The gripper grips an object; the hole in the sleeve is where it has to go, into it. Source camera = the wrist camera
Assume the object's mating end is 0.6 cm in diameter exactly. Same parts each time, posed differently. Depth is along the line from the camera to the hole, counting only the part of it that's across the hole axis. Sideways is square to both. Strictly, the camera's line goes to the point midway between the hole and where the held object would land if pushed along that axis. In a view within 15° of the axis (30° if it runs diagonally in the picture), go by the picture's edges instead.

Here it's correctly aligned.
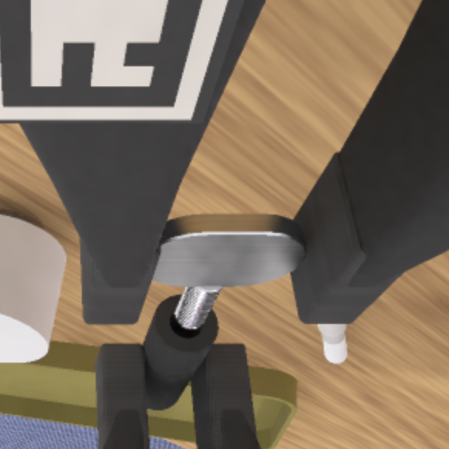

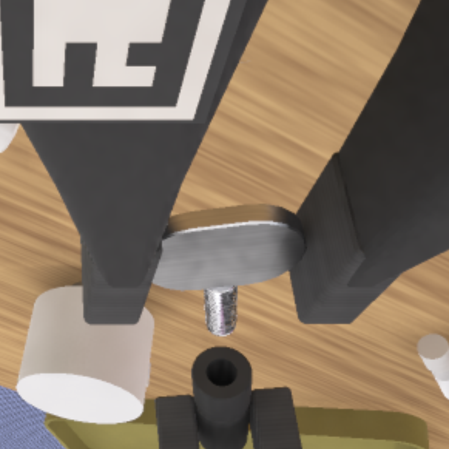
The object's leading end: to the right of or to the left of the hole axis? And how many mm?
0 mm
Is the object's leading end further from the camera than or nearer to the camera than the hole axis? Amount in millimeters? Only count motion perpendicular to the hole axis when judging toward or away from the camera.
0 mm
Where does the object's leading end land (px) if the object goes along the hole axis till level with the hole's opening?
[221, 372]
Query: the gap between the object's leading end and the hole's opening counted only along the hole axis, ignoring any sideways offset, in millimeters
24 mm

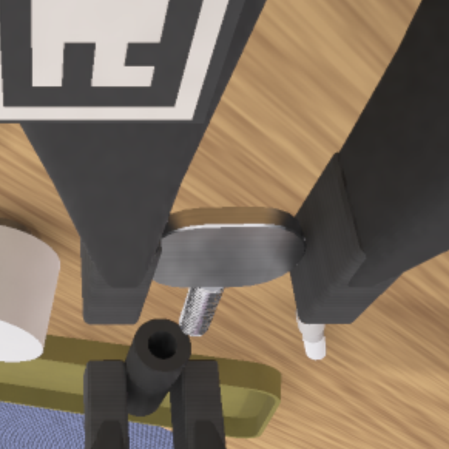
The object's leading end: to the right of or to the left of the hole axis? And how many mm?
right, 4 mm
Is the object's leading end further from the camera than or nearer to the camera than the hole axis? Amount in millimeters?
nearer, 1 mm
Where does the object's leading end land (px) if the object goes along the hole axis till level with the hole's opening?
[174, 358]
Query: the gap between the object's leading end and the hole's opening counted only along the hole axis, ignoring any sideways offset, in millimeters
21 mm

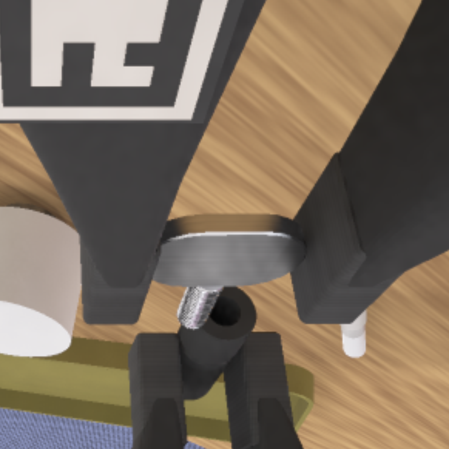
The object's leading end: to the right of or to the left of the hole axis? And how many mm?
left, 5 mm
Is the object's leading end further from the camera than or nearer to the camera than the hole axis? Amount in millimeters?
nearer, 6 mm
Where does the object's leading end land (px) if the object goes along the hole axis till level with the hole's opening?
[188, 321]
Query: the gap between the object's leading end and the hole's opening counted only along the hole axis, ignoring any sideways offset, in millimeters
3 mm

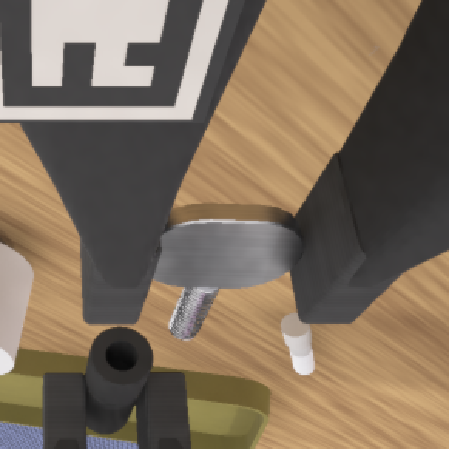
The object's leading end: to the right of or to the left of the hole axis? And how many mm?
right, 9 mm
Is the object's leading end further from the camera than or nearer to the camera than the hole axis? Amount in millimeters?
further, 7 mm
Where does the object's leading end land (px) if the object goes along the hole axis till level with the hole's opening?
[174, 346]
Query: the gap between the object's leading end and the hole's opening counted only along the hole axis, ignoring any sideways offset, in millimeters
10 mm

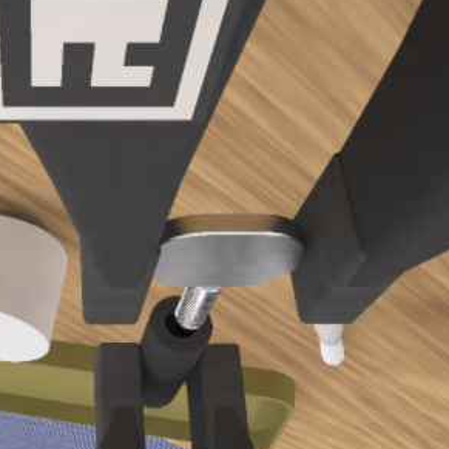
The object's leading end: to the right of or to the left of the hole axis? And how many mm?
right, 1 mm
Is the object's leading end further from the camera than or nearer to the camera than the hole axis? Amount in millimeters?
nearer, 2 mm
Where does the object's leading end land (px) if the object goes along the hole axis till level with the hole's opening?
[182, 331]
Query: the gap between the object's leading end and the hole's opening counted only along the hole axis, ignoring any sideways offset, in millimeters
8 mm

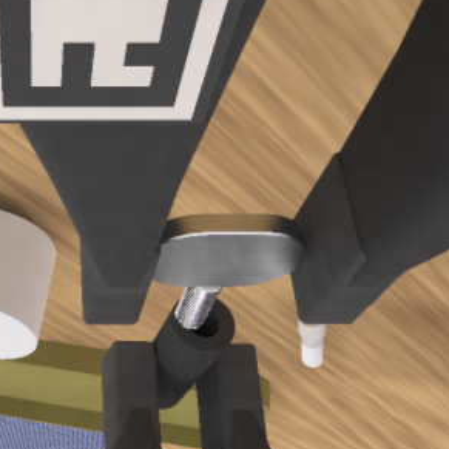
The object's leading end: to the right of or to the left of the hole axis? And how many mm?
left, 4 mm
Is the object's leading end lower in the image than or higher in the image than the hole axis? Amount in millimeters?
0 mm
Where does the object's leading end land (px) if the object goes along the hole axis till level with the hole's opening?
[186, 321]
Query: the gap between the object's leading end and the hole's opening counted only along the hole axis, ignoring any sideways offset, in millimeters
3 mm
